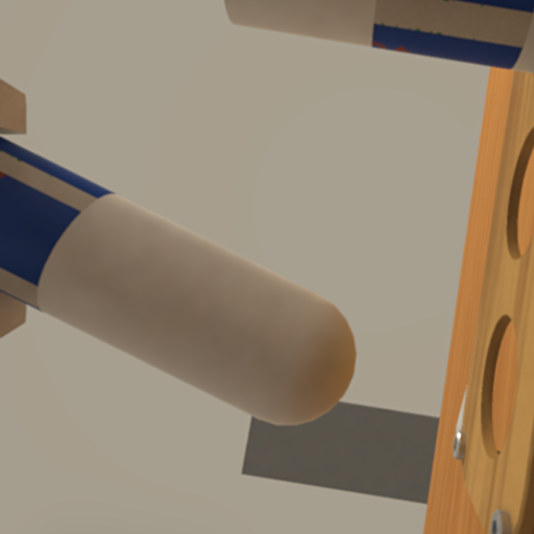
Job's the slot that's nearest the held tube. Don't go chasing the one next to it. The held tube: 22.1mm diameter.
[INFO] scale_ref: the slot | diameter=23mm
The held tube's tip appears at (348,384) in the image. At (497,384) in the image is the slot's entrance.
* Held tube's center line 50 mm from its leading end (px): (80,250)
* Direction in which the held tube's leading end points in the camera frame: [0.90, 0.45, 0.00]
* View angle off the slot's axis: 77 degrees
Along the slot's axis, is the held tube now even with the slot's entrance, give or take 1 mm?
No
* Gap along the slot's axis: 24 mm
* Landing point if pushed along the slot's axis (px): (491,407)
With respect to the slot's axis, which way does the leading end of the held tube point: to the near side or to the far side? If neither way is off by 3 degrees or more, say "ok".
Far side
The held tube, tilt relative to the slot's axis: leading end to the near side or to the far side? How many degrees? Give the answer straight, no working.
Far side, 5 degrees
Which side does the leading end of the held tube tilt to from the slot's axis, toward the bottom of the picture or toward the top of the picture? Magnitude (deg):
Down, 17 degrees
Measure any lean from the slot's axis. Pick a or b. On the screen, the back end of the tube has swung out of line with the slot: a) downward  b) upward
b
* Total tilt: 17 degrees
